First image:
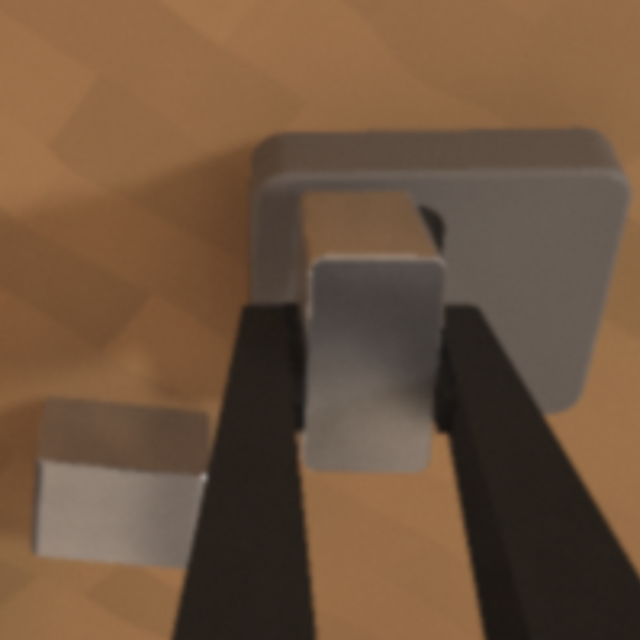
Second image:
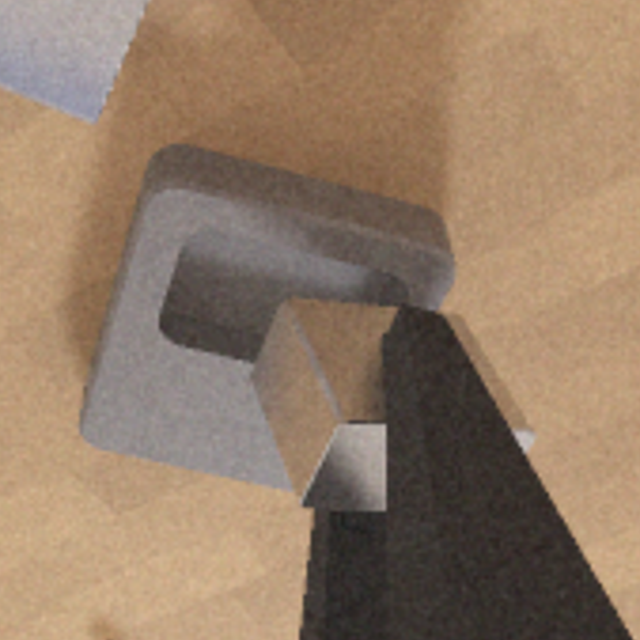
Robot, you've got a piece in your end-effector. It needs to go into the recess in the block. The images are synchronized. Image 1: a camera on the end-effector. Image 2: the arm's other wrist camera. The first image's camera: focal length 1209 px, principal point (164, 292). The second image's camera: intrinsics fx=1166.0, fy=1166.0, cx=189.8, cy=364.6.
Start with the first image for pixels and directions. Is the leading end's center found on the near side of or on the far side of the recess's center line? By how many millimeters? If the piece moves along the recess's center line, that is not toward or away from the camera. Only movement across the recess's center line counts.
10.8 mm to the near side

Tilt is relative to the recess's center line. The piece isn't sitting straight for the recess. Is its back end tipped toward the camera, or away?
Toward

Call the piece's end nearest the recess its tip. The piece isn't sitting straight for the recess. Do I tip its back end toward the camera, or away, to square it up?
Away

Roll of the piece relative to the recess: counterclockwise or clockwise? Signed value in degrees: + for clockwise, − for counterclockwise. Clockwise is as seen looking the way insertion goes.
1

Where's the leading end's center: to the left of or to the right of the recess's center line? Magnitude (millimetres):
1.5 mm left

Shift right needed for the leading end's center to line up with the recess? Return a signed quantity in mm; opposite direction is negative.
1.5
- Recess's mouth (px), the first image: (363, 302)
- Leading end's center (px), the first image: (350, 290)
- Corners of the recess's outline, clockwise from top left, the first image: (294, 206), (448, 204), (424, 387), (287, 387)
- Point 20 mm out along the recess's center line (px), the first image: (376, 388)
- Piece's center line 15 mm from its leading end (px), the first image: (362, 333)
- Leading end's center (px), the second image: (356, 348)
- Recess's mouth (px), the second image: (282, 310)
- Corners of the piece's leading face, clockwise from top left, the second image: (282, 295), (467, 313), (422, 394), (246, 383)
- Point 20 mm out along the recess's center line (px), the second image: (286, 391)
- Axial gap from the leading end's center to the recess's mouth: 10.1 mm
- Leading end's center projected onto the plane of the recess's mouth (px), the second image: (351, 309)
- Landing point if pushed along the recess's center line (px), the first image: (344, 249)
